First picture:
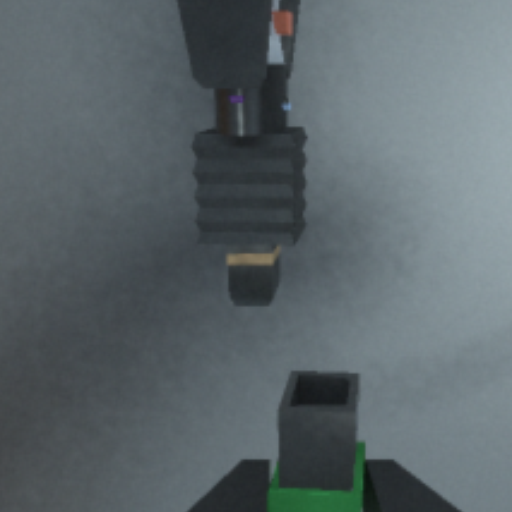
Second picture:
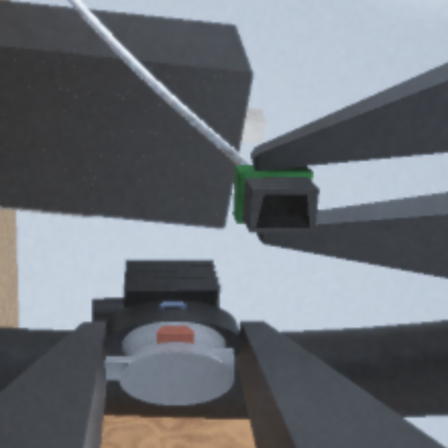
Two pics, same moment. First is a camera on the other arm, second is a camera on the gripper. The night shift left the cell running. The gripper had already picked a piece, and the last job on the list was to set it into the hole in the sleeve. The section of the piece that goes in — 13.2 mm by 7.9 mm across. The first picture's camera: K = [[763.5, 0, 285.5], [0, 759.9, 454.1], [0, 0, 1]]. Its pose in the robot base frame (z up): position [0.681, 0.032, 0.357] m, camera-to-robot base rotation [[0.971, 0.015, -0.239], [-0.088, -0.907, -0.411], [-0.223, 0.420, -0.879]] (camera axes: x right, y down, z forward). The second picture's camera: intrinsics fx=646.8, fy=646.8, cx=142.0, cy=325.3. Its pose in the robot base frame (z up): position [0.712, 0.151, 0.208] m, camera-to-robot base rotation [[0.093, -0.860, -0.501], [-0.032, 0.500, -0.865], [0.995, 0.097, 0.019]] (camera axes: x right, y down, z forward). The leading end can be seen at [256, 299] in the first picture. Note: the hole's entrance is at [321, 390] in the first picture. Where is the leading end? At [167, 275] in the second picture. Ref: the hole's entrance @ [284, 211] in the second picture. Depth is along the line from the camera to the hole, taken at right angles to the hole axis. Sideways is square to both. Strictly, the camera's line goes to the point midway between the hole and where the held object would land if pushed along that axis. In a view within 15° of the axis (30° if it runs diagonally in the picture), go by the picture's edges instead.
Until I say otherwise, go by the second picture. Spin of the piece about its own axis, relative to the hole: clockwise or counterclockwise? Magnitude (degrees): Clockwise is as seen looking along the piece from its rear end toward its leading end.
0°
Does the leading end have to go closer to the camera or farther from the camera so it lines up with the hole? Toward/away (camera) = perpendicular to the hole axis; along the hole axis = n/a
Closer
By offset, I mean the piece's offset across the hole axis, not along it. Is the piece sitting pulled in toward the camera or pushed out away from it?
Pushed out away from the camera, 3.0 mm.
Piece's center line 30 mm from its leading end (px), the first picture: [252, 131]
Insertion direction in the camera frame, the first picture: [0.01, 0.89, 0.45]
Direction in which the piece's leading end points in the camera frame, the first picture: [0.01, 0.89, 0.45]
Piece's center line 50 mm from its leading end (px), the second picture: [175, 368]
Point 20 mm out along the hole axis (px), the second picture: [301, 234]
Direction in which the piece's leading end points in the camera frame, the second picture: [0.00, -0.42, 0.91]
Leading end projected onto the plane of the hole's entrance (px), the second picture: [166, 267]
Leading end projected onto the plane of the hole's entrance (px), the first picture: [257, 330]
